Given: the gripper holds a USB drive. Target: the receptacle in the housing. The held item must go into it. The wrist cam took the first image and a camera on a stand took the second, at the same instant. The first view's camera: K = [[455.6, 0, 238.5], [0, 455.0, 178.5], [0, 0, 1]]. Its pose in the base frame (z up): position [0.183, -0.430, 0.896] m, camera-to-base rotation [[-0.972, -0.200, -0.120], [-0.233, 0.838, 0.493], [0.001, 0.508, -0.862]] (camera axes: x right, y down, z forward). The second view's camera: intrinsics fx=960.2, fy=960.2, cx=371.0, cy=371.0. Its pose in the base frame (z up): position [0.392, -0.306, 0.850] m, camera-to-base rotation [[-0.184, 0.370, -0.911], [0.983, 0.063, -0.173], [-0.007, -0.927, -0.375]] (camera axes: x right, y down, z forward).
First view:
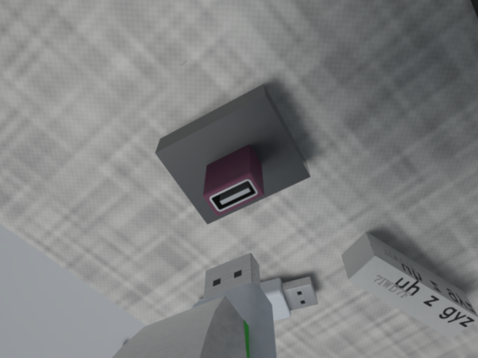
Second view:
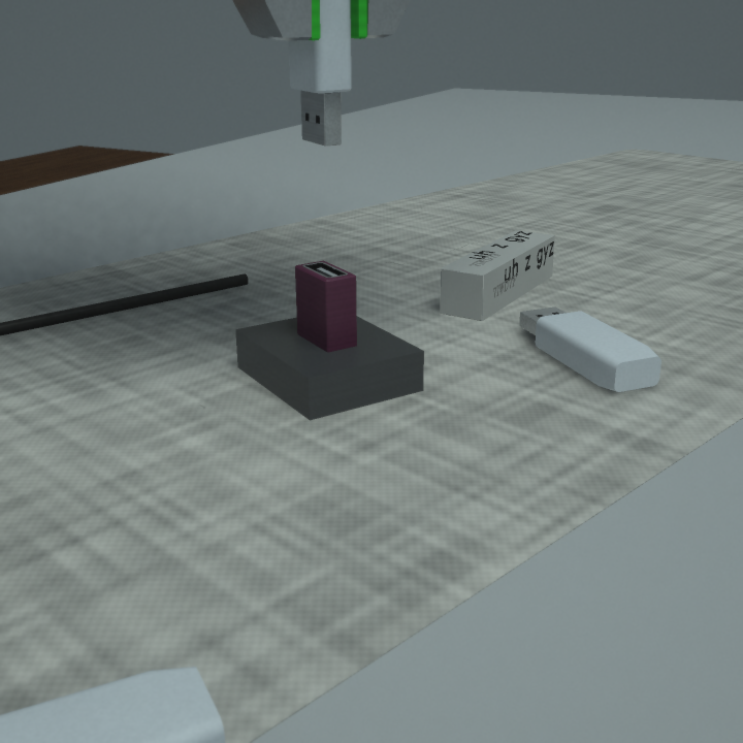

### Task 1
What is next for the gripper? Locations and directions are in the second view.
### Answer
It's lined up and straight, so slide it straight in.

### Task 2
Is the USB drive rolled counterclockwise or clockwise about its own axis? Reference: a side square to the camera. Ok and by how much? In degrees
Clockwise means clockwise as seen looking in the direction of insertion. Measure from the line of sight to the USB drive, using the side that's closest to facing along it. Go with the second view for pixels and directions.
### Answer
counterclockwise, 28°

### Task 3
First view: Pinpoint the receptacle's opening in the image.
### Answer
(233, 195)

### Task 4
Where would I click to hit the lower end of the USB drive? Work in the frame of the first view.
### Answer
(232, 267)

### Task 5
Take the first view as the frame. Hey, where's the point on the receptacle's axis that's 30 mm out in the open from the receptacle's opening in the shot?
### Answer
(232, 264)

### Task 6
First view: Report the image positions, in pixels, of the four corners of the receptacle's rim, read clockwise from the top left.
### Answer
(210, 198), (248, 180), (256, 193), (219, 210)

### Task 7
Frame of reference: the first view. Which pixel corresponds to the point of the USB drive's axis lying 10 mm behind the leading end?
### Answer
(231, 299)

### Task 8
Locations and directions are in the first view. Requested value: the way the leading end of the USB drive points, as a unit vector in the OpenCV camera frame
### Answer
[0.00, -0.51, 0.86]

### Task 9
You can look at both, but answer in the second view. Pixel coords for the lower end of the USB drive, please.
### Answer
(321, 142)

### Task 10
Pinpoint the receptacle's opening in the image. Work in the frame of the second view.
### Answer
(325, 269)

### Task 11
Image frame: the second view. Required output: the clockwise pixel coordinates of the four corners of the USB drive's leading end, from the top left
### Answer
(301, 139), (318, 138), (342, 144), (325, 146)

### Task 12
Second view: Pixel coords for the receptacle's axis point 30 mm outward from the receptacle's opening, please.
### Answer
(321, 147)

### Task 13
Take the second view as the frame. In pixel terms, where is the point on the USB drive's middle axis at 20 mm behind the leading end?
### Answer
(319, 53)

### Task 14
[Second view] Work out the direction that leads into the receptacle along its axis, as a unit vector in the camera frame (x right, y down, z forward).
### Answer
[0.01, 0.93, 0.37]

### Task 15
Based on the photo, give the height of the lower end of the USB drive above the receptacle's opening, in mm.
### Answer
31.2 mm

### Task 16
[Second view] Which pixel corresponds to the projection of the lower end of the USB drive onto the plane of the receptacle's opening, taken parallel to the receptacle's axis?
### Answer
(324, 269)

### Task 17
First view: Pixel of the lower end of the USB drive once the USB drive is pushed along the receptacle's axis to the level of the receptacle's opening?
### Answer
(233, 195)
